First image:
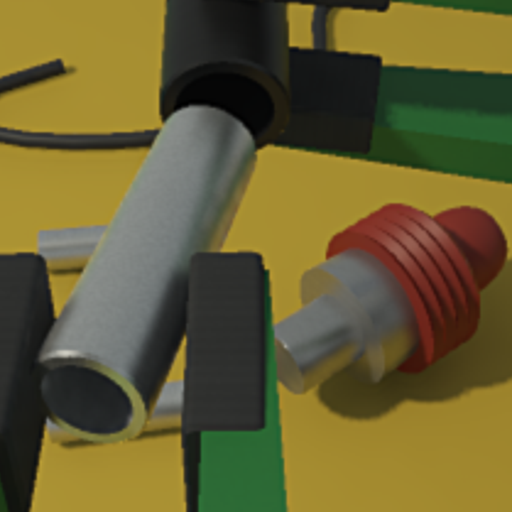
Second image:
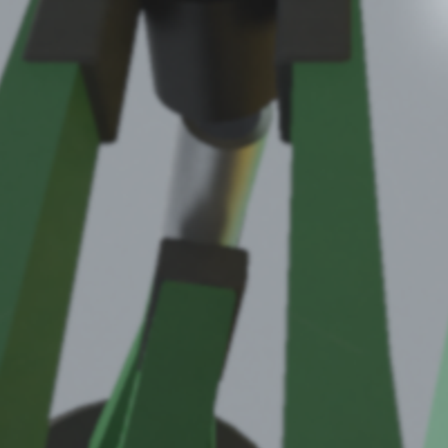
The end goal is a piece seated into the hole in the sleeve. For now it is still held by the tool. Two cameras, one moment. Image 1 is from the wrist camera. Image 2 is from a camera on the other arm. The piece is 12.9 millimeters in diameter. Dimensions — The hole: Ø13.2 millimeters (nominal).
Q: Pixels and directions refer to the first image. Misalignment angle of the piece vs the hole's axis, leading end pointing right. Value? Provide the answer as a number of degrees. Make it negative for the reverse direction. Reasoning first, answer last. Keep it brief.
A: Leading end at (207, 151)
30 mm back along its center line: (135, 301)
If it were straight, that would be at (201, 344)
The difference has a component of 66.1 px left
At about 9.02 px/mm, that's 66.1 / 9.02 = 7.3 mm
Its rear end leans asin(7.3 / 30) = 14° that way, so its leading end points right
=> 14
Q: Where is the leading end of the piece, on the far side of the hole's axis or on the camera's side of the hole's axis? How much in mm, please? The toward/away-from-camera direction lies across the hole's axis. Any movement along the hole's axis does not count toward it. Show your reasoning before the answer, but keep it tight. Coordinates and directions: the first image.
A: The first image: leading end at (207, 151), hole at (224, 111)
The second image: leading end at (226, 109), hole at (220, 79)
Let g be the gap along the axis, d the offset away from the first image's camera, and s the offset to the right in the first image
s ≈ -2.0 mm
In the first image it looks 4.9 mm out along the axis: 0.68 g + 0.73 d + 0.01 s = 4.9
In the second image it looks 0.5 mm across the axis (right is positive): 1.0 d - 0.09 s = 0.5
Solving: g = 6.9 mm, d = 0.3 mm
=> far side, 0.3 mm
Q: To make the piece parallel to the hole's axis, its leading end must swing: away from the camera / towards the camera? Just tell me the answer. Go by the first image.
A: towards
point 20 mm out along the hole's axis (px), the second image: (229, 188)
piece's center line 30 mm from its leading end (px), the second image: (203, 214)
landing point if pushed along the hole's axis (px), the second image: (223, 69)
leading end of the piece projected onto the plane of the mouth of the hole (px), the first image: (209, 113)
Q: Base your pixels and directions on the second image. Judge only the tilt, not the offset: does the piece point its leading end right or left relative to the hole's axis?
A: right
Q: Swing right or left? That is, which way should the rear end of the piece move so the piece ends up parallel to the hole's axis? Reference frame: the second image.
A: right
